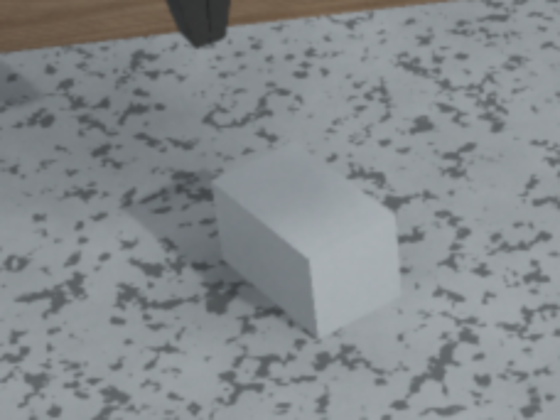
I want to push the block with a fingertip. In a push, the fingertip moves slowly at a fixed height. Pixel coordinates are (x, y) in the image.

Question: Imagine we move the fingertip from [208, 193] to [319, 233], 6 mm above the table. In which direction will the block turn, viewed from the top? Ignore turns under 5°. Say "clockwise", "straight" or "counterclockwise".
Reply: clockwise

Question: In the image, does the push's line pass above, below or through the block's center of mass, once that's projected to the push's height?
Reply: Above it

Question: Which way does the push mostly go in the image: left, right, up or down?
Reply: right
